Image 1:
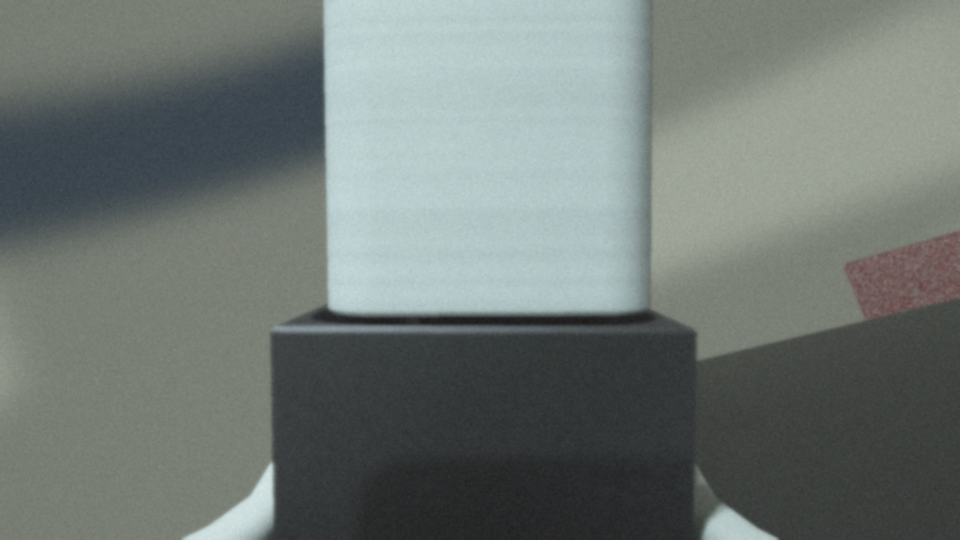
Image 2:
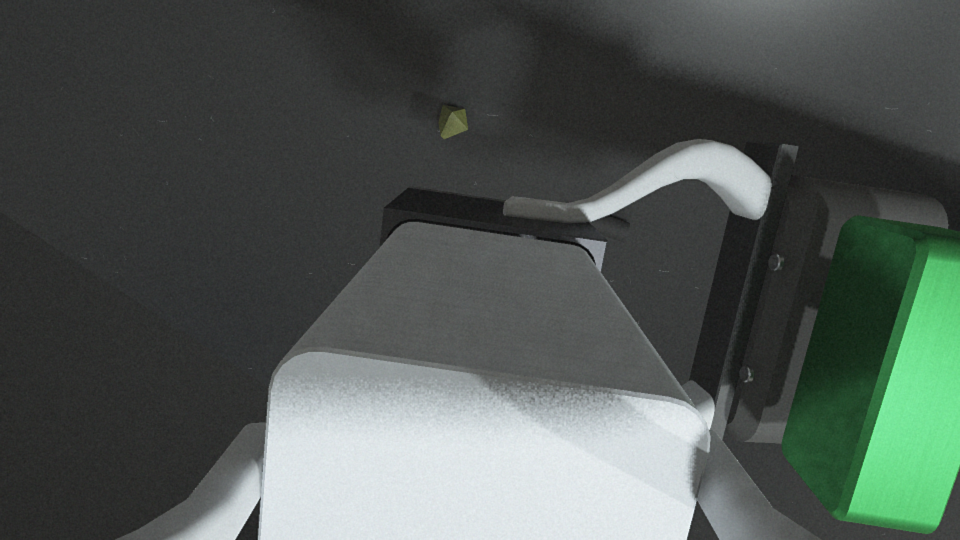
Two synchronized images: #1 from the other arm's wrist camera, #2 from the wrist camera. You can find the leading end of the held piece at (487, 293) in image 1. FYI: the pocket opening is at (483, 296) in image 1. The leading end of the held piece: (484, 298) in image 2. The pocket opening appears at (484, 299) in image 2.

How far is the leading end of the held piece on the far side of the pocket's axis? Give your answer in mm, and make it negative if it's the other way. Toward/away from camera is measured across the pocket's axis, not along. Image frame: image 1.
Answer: 0.0

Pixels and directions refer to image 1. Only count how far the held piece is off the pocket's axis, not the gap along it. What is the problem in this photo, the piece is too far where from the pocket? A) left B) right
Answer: B

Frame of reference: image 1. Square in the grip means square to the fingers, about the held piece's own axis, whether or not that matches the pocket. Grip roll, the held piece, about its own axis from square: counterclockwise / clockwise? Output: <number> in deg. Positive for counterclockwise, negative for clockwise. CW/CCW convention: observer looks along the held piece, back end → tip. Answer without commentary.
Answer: -8

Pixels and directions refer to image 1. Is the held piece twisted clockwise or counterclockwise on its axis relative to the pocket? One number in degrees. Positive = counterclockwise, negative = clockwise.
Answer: 0

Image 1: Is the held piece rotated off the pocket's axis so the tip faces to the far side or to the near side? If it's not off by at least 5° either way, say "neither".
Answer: neither
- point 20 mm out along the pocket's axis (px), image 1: (483, 148)
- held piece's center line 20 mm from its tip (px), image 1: (487, 145)
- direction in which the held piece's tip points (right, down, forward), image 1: [0.00, 1.00, 0.04]
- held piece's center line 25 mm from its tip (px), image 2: (483, 331)
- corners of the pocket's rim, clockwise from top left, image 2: (388, 214), (601, 245), (574, 380), (373, 351)
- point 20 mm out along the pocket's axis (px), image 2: (484, 325)
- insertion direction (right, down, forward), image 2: [0.01, -0.23, 0.97]
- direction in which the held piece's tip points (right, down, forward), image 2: [0.02, -0.23, 0.97]
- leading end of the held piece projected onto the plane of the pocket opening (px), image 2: (484, 297)
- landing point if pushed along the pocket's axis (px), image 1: (487, 296)

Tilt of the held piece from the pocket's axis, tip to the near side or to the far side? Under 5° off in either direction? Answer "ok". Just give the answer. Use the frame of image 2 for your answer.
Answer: ok

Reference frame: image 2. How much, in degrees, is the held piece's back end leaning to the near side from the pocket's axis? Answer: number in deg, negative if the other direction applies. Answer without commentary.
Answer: 0

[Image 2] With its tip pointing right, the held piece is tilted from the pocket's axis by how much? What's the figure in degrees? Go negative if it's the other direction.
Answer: +1

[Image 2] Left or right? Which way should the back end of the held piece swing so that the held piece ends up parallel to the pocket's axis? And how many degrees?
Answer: 1° right
